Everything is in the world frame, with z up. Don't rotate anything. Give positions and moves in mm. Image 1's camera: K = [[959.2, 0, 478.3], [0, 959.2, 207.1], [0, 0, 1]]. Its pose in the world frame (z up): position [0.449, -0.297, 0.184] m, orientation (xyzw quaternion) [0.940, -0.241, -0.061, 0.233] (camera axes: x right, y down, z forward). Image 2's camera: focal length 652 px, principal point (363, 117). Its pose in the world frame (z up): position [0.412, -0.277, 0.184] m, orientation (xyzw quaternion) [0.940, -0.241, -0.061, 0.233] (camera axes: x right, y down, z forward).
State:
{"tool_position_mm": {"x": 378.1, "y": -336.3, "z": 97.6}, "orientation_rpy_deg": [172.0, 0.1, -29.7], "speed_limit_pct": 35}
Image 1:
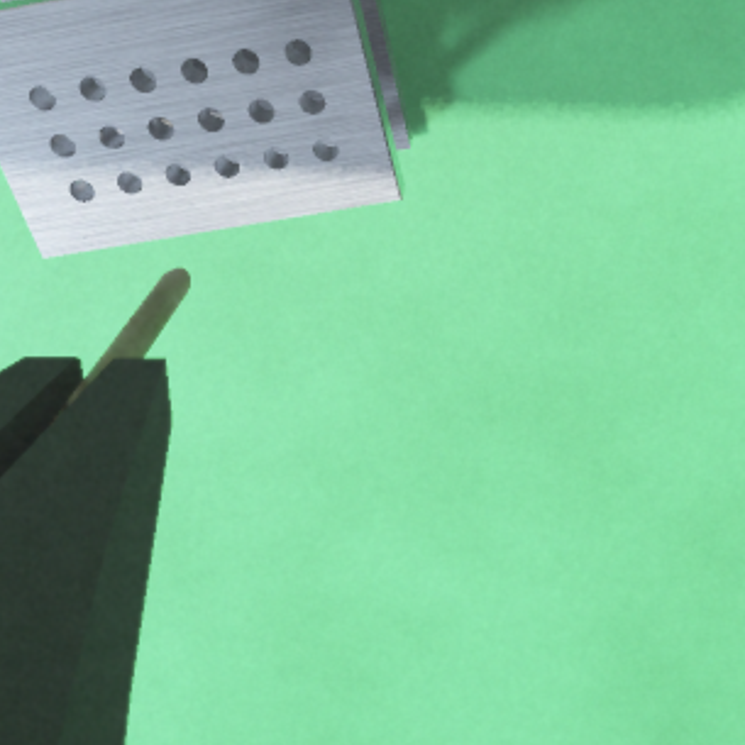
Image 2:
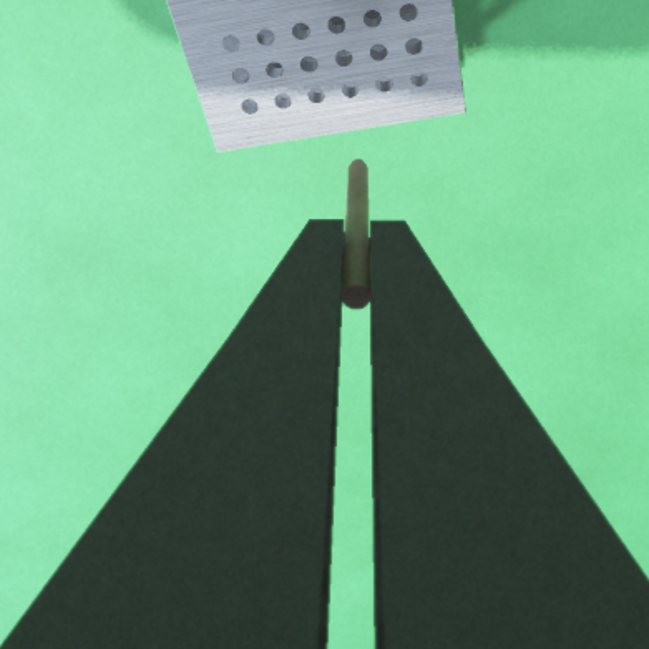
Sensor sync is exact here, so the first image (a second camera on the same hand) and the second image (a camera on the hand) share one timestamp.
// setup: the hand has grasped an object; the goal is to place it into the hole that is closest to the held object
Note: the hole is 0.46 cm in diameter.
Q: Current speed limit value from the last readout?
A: 35%
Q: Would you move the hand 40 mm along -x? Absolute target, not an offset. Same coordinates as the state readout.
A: {"x": 338.1, "y": -336.3, "z": 97.6}
